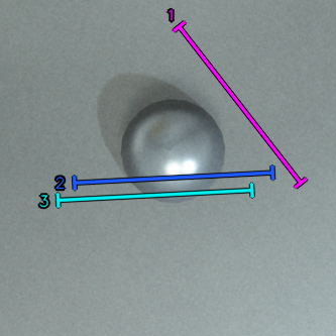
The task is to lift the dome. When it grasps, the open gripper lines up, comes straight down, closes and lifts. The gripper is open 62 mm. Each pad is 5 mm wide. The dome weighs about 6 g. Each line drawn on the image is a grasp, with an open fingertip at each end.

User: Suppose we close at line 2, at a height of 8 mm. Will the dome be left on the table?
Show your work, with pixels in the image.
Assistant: Open fingertips: (74, 182) and (272, 172)
Way in: clear.
The fingers overlap it by 8 mm from their tips.
They meet a corner or a slope.
That's too steep for friction to hold.
Answer: Yes.
